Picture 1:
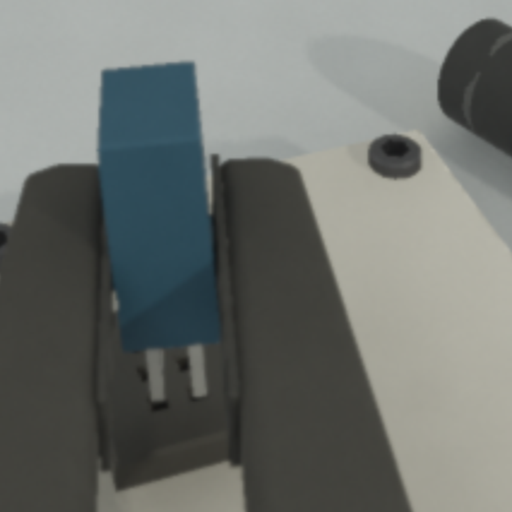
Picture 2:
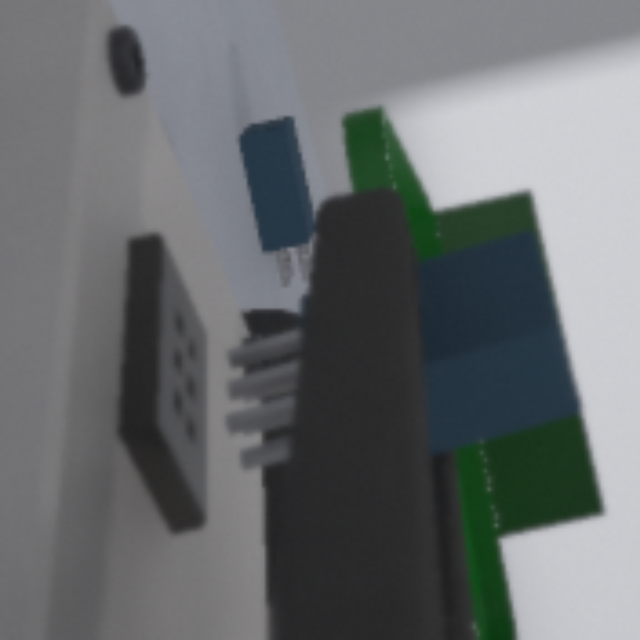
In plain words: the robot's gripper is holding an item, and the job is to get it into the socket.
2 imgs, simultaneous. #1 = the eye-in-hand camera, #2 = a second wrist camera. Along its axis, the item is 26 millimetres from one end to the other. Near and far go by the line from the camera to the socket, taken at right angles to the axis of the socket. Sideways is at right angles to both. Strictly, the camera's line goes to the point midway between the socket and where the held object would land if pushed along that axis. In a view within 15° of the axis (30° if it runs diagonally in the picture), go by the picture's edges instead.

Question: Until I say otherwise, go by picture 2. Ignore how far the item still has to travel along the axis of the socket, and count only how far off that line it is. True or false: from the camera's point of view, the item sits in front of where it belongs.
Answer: True
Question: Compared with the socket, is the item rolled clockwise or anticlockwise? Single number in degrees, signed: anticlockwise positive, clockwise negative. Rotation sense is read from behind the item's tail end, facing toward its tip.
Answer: -14
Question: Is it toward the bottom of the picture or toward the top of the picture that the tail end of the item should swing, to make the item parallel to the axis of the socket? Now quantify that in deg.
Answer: Down, 3 deg
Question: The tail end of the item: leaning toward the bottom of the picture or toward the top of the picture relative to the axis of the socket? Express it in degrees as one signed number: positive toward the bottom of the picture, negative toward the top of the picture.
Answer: -3
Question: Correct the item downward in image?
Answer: No
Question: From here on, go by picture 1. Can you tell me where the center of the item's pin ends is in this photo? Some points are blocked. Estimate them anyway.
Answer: (178,362)
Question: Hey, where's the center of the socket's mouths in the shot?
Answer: (167,367)
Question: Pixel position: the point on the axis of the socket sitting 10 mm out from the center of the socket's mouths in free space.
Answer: (161,275)
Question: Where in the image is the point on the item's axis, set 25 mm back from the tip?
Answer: (148,107)
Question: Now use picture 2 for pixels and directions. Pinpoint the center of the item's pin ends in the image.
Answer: (235,408)
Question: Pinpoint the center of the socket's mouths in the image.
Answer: (185,374)
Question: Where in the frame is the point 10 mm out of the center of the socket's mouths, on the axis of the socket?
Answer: (308,347)
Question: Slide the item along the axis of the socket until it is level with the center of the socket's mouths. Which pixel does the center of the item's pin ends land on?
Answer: (184,420)
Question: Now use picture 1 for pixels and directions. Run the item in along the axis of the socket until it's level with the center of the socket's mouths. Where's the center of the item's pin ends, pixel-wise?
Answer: (180,399)
